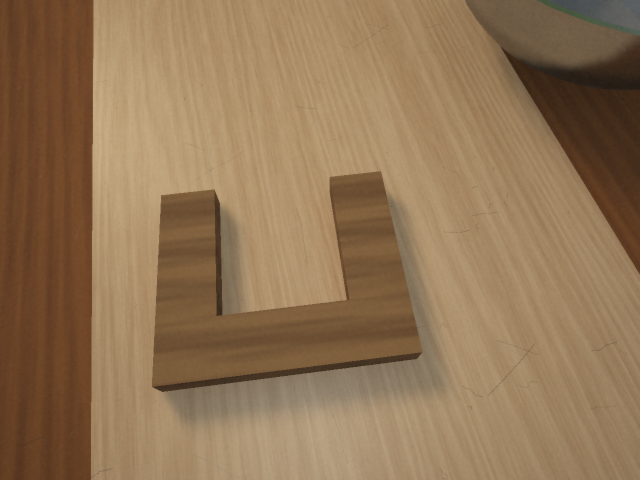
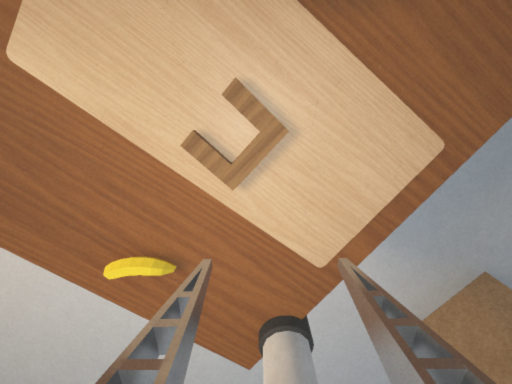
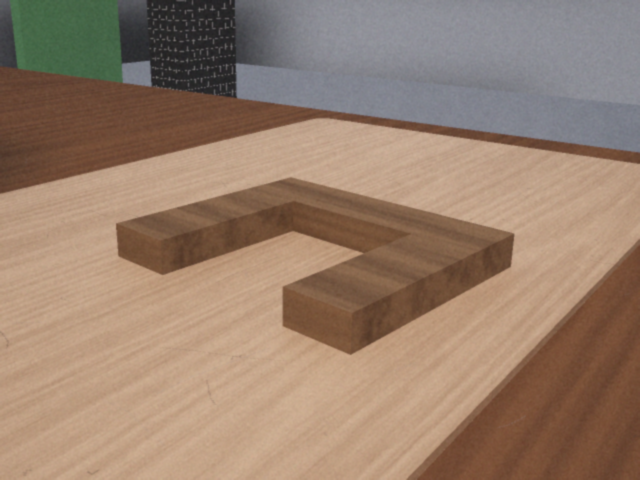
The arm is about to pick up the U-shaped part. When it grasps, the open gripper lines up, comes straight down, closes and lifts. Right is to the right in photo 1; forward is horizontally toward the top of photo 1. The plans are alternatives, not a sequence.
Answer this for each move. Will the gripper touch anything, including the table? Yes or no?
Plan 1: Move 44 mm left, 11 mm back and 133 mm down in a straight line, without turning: No
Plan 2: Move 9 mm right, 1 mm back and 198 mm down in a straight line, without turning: Yes
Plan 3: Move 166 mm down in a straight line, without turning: Yes
